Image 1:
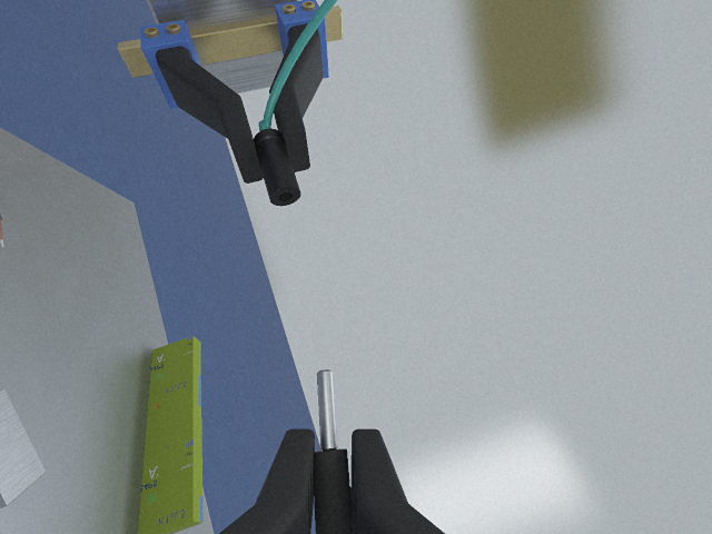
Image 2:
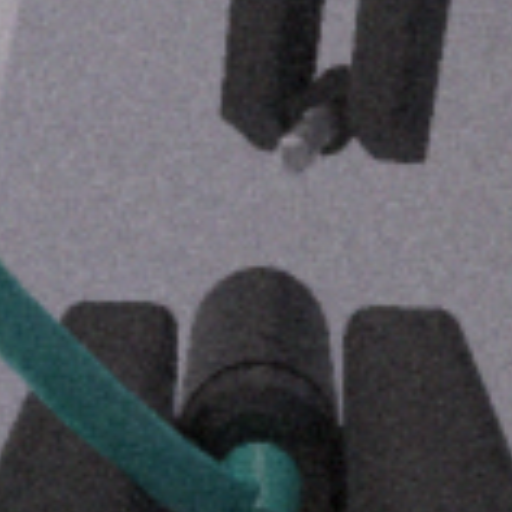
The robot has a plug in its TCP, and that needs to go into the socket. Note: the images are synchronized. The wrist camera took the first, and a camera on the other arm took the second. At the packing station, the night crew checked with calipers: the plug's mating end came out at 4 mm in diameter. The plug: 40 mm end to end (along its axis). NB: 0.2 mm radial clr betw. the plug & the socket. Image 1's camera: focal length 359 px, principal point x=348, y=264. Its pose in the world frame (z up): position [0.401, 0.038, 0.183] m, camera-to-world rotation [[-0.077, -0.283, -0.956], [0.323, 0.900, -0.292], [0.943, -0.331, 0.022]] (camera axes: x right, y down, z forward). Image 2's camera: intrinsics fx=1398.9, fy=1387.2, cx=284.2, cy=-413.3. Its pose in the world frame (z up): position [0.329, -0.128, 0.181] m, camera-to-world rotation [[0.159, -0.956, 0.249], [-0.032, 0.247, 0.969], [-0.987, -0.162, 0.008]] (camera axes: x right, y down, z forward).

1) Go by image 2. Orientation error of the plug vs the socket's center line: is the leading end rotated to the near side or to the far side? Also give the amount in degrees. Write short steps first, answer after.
Leading end at x=292, y=156
30 mm back along its center line: x=339, y=101
If it were straight, that would be at x=287, y=108
The difference has a component of 6.4 px to the near side
At about 8.11 px/mm, that's 6.4 / 8.11 = 0.8 mm
Its tail end leans asin(0.8 / 30) = 2° that way, so its leading end points to the far side
So: Far side, 2 deg

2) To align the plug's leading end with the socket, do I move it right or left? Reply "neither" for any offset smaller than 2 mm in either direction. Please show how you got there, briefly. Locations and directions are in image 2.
Leading end at x=292, y=156, socket at x=259, y=341
Gap along the axis ≈ 53.3 mm
Pushed straight in, it lands at x=306, y=311
Its miss has a component of 47.7 px right
Scale that way ≈ 14.19 px/mm
Offset = 47.7 / 14.19 = 3.4 mm
So: Left

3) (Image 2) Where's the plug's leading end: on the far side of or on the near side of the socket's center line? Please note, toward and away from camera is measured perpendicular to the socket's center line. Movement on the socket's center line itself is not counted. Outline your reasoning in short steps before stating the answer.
Image 2: leading end at x=292, y=156, socket at x=259, y=341
Image 1: leading end at x=324, y=370, socket at x=285, y=196
Let g be the gap along the axis, d the offset away from image 2's camera, and s the offset to the right in image 2
s ≈ 3.4 mm
In image 2 it looks 17.7 mm out along the axis: 0.3 g - 0.95 d + 0.05 s = 17.7
In image 1 it looks 43.4 mm out along the axis: 0.84 g + 0.55 d - 0.05 s = 43.4
Solving: g = 53.0 mm, d = -1.7 mm
So: Near side
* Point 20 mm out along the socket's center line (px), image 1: x=302, y=253
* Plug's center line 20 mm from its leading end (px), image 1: x=330, y=460
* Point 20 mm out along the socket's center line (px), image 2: x=260, y=262
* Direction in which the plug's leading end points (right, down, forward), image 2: [-0.21, -0.16, -0.97]
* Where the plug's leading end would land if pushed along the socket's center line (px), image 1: x=274, y=195
